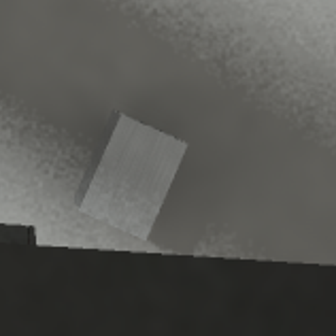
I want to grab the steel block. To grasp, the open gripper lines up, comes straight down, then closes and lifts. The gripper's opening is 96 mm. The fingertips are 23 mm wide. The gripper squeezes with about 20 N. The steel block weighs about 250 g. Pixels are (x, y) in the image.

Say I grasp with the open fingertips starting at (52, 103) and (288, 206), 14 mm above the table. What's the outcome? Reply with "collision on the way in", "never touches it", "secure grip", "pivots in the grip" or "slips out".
secure grip
